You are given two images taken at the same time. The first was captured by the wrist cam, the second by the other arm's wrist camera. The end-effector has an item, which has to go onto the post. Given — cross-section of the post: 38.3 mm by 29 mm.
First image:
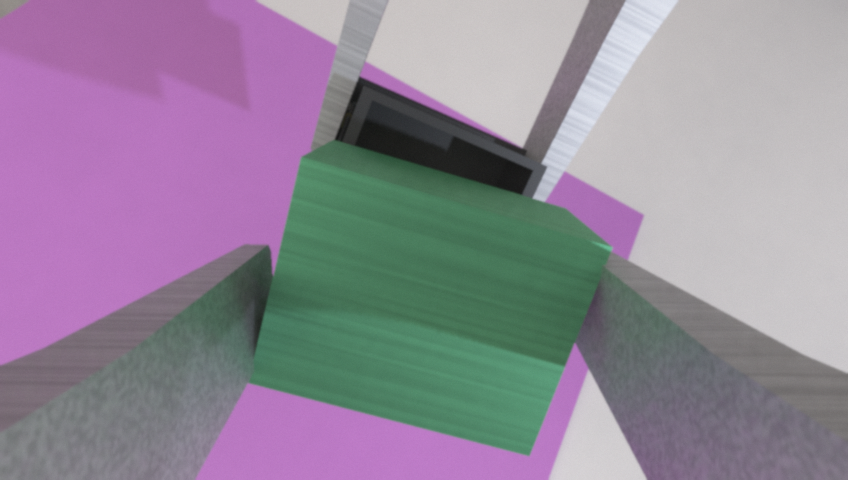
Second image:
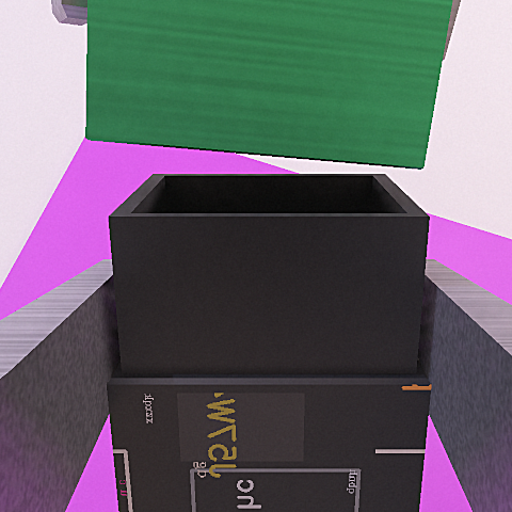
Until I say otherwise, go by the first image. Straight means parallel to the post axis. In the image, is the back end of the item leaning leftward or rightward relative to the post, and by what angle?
Leftward, 6°
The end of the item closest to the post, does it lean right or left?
It leans right.
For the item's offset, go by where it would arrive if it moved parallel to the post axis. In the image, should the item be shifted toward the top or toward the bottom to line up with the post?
Toward the top
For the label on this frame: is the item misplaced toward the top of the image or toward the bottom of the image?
Bottom
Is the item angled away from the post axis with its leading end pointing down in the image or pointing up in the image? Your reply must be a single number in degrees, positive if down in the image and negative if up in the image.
0
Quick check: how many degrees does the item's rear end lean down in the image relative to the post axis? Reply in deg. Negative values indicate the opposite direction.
0
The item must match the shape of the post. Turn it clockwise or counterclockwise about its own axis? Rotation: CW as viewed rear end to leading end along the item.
clockwise
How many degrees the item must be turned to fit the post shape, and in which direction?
7° clockwise
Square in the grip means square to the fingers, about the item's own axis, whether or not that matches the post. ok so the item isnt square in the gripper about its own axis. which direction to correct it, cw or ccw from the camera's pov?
ccw
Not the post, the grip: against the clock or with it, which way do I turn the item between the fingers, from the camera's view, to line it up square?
against
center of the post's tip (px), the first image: x=428, y=198
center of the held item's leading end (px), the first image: x=424, y=262
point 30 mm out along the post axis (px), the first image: x=452, y=237
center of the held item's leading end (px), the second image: x=249, y=142
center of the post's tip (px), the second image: x=268, y=191
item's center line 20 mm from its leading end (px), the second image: x=261, y=4
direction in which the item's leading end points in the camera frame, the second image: [-0.10, 0.96, 0.28]
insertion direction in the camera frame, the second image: [0.00, 0.95, 0.32]
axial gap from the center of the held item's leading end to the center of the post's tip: 5.5 mm
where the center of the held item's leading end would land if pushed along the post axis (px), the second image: x=249, y=177
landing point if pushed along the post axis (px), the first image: x=421, y=253
